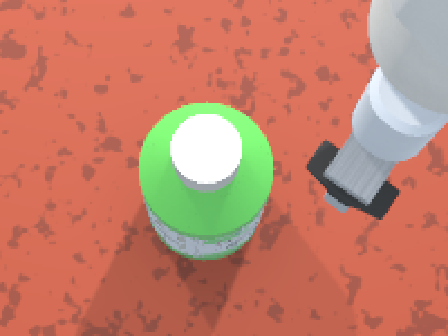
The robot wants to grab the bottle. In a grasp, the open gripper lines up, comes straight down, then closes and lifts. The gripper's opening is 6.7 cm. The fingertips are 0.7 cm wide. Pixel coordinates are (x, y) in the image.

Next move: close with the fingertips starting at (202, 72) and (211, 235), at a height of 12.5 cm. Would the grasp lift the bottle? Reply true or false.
true
